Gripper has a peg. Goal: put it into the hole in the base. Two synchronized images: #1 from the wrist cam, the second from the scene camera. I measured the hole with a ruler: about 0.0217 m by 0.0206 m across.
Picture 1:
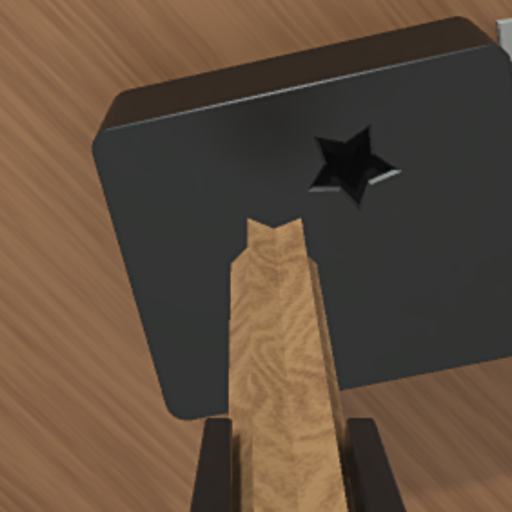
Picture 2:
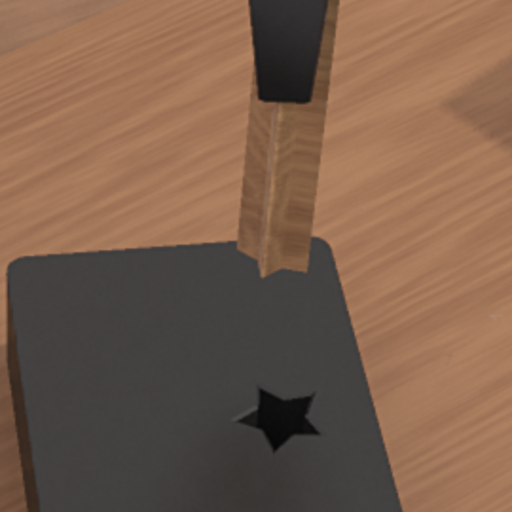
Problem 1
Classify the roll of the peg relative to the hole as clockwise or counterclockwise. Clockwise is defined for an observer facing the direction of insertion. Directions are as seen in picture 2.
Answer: clockwise
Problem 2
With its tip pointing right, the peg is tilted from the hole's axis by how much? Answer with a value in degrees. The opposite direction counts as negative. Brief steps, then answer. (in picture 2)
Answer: Tip at [276, 252]
30 mm back along its center line: [285, 165]
If it were straight, that would be at [284, 164]
The difference has a component of 0.6 px right
At about 4.19 px/mm, that's 0.6 / 4.19 = 0.1 mm
Its back end leans asin(0.1 / 30) = 0° that way
So: 0
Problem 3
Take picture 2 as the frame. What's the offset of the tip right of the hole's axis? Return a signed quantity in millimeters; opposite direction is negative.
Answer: -5.4
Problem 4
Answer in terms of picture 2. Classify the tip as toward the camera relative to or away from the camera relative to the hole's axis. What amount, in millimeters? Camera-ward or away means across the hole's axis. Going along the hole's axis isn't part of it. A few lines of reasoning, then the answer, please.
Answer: Picture 2: tip at [276, 252], hole at [280, 415]
Picture 1: tip at [273, 251], hole at [350, 167]
Let g be the gap along the axis, d the offset away from picture 2's camera, and s the offset to the right in picture 2
s ≈ -5.4 mm
In picture 2 it looks 40.2 mm out along the axis: 0.67 g + 0.74 d = 40.2
In picture 1 it looks -21.4 mm across the axis (right is positive): -0.95 d + 0.31 s = -21.4
Solving: g = 37.1 mm, d = 20.8 mm
So: away, 20.8 mm
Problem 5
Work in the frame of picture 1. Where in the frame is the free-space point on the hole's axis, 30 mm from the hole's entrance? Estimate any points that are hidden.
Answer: [365, 217]
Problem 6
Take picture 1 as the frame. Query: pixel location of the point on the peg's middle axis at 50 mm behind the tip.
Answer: [285, 393]
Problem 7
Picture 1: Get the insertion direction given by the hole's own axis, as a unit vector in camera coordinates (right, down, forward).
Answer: [0.01, -0.23, 0.97]
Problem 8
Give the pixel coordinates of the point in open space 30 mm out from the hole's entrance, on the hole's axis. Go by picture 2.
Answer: [289, 334]
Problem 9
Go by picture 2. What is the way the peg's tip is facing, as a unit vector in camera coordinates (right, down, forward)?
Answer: [0.01, 0.70, 0.72]
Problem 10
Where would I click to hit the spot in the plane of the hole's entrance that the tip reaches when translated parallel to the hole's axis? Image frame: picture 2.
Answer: [265, 354]
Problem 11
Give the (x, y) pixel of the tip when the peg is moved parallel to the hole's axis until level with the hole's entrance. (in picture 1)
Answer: [269, 185]
